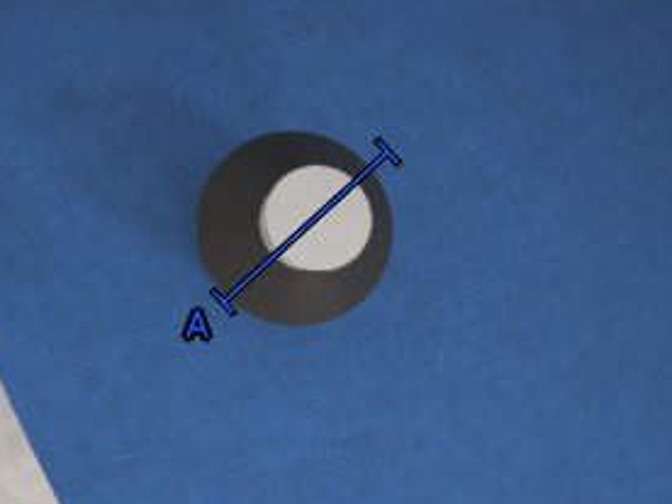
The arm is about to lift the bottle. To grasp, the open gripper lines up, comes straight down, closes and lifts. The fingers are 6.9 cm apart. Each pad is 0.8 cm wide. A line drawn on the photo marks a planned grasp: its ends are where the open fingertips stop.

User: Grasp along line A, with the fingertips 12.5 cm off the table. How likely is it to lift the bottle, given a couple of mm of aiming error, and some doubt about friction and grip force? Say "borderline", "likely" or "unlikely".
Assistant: likely
